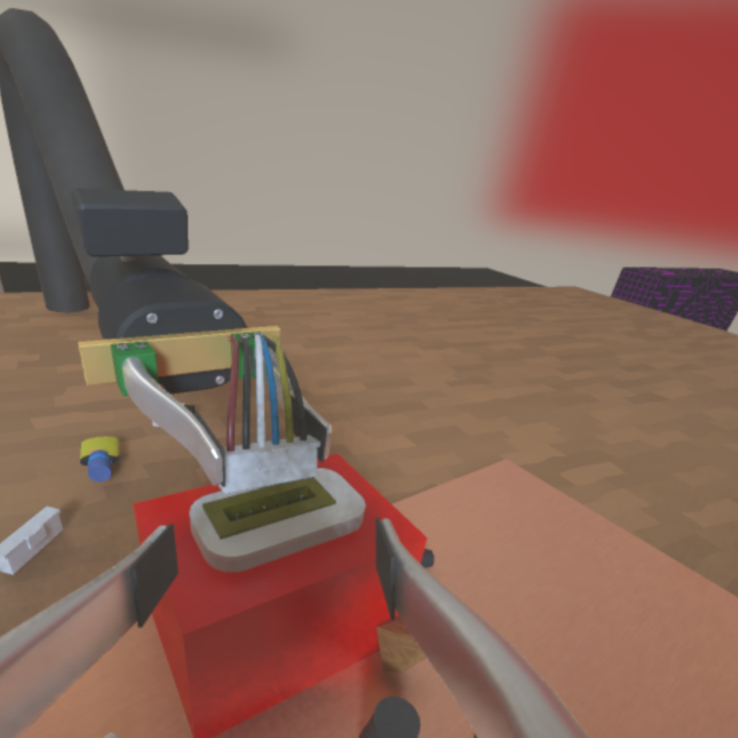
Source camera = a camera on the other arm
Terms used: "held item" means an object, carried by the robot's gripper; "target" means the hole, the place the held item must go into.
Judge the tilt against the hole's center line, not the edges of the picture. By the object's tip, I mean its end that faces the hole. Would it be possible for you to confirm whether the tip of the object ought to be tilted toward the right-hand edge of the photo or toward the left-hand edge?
It ought to be tilted toward the left-hand edge.
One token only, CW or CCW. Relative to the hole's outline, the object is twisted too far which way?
CW
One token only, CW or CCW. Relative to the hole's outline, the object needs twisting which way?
CCW
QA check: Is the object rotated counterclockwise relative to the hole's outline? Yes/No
No
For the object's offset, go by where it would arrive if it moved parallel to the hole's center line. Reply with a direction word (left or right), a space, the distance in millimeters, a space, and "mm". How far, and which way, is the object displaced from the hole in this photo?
left 1 mm
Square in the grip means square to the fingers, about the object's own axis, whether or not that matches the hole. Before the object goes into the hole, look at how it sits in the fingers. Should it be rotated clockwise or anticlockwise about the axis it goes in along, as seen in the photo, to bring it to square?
It should be rotated anticlockwise.
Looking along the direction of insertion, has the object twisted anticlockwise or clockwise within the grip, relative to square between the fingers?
clockwise
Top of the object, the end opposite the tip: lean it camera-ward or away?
Camera-ward
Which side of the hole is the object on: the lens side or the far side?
the lens side
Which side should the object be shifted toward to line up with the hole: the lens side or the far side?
the far side
